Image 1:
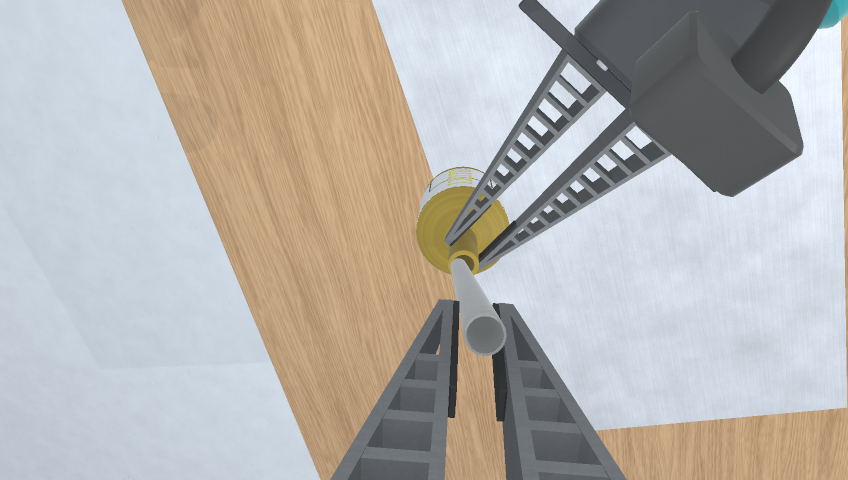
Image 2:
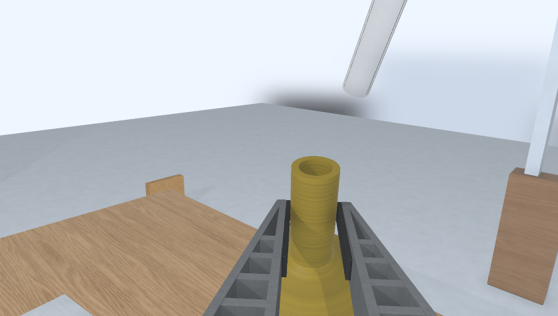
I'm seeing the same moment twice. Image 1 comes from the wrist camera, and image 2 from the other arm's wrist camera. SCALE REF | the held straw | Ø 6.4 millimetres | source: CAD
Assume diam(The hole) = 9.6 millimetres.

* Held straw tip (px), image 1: (458, 266)
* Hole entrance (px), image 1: (463, 264)
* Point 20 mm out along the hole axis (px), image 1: (463, 284)
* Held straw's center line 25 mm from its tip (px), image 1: (460, 271)
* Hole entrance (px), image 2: (315, 167)
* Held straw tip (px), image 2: (355, 89)
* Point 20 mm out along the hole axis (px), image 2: (319, 98)
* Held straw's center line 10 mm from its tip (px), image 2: (370, 50)
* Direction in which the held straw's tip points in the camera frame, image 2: [-0.18, 0.71, 0.68]
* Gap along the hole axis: 2.4 cm
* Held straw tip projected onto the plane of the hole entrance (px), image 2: (346, 178)
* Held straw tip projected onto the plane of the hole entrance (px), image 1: (458, 244)
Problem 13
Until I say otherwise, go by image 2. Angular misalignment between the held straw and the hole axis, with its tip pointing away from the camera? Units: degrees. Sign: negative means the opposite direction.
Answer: 14
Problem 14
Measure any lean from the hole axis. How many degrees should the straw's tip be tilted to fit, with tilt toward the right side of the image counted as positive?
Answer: 13°
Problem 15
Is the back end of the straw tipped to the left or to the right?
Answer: right
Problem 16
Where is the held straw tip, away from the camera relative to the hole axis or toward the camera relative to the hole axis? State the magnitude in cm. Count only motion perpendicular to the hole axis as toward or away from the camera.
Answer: 0.5 cm toward
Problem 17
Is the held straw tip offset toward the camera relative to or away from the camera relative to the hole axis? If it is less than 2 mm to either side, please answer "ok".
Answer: Toward
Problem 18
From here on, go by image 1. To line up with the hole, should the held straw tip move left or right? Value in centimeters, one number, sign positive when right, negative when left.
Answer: 0.2
